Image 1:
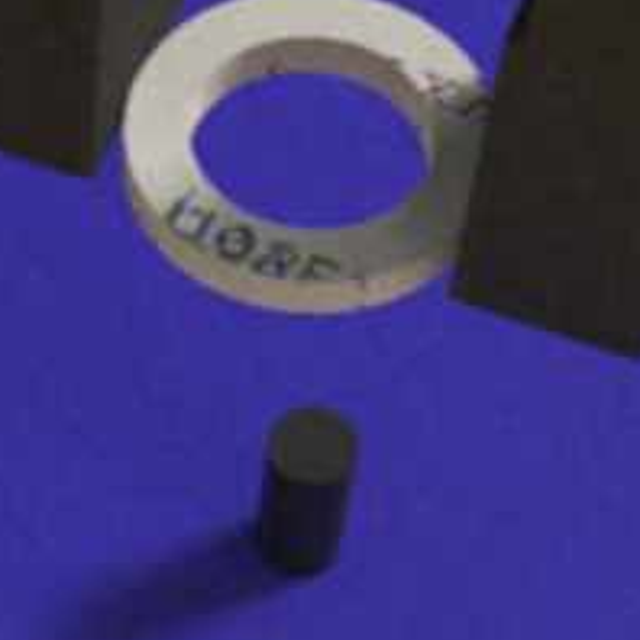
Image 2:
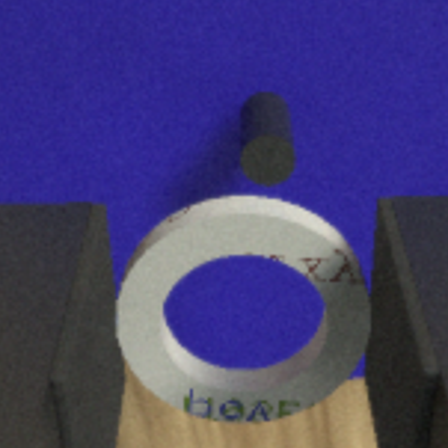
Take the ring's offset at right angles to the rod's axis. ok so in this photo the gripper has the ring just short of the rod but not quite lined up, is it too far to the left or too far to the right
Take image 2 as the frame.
too far to the left
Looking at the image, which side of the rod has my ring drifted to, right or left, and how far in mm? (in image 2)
Left, 3.9 mm
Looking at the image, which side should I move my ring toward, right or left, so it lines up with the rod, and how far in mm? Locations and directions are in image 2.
Right, 3.9 mm
